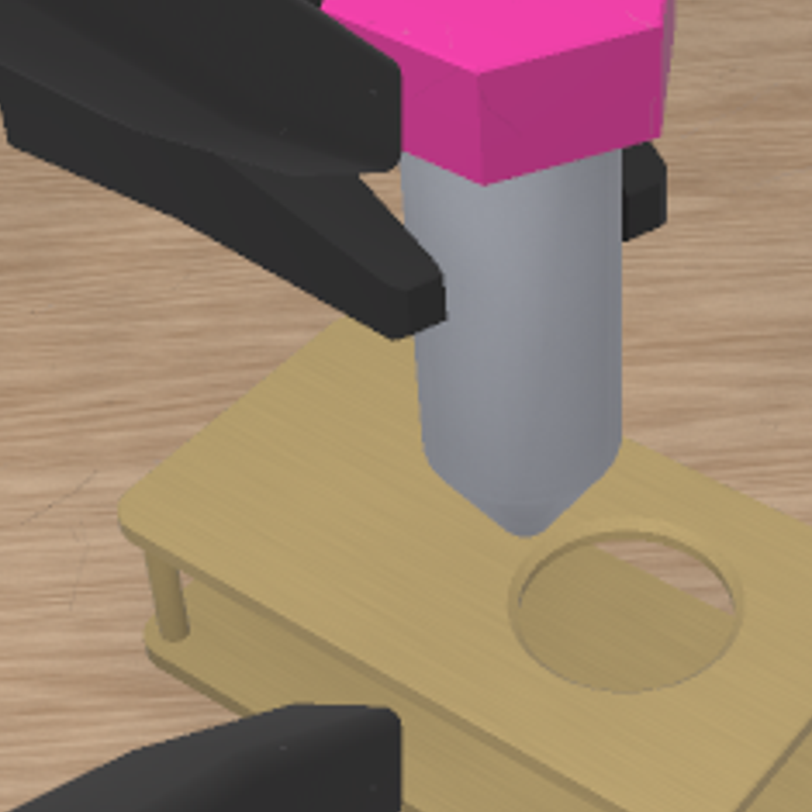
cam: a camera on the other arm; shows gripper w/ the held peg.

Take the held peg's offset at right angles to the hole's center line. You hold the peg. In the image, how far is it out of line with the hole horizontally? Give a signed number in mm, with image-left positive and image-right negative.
+14 mm
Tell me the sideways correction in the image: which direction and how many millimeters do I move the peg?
Right, 14 mm
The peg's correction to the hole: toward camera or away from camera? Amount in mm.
Away from camera, 6 mm.
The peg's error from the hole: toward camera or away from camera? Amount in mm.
Toward camera, 6 mm.
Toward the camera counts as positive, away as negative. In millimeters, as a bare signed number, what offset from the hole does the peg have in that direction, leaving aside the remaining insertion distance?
6
